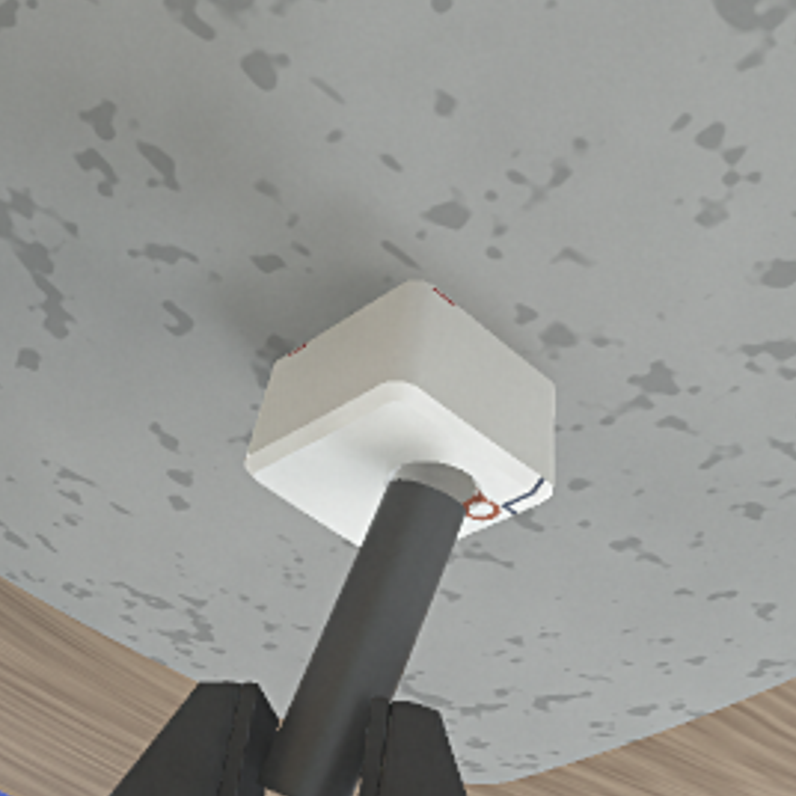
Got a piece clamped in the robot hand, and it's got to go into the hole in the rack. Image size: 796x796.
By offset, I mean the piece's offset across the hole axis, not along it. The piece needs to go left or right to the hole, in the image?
Right

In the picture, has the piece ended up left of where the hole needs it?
Yes

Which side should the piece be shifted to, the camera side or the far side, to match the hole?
The far side, 5 mm.

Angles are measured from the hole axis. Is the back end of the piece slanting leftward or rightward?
It slants leftward.

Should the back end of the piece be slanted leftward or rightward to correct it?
It should be slanted rightward.

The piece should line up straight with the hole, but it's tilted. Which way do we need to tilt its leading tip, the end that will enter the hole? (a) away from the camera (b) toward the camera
a

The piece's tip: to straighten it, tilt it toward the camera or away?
Away, by 16°.

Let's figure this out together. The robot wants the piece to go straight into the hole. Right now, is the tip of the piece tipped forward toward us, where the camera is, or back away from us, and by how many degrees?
Forward toward us, 16 degrees.
